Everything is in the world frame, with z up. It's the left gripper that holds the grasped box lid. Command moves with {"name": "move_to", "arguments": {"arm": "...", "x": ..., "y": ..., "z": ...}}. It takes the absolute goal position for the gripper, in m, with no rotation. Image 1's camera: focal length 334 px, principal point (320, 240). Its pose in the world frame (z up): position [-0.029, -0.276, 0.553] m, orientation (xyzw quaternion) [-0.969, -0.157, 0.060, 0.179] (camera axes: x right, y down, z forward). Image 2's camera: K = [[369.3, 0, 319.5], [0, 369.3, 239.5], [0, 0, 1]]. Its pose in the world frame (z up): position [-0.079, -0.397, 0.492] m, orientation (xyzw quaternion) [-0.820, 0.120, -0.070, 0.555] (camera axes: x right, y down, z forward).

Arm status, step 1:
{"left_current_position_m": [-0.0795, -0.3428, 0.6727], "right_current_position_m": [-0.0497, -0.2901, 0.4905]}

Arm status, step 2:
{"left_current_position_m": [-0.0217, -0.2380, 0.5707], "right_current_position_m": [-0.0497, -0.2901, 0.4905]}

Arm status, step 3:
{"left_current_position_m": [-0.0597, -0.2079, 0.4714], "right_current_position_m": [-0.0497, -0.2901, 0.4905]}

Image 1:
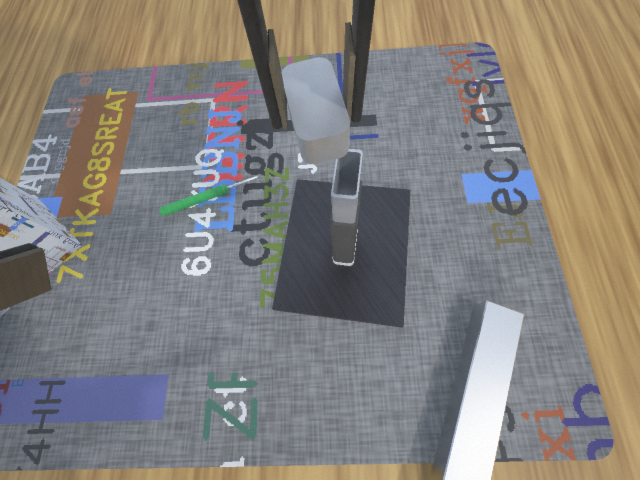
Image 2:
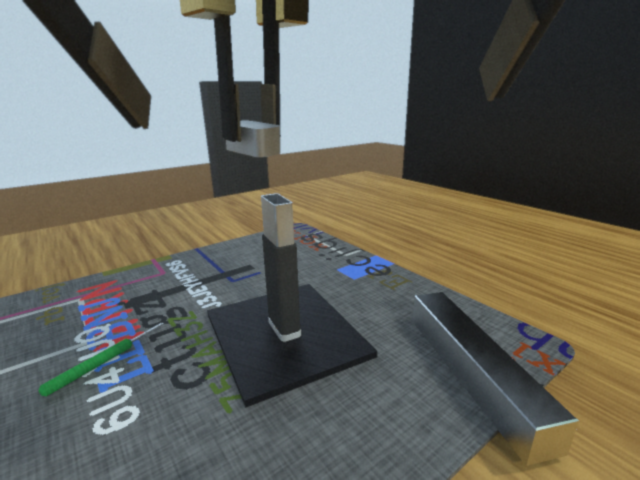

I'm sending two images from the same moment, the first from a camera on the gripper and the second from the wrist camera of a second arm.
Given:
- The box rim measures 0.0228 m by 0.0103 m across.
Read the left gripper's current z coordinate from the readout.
0.4714
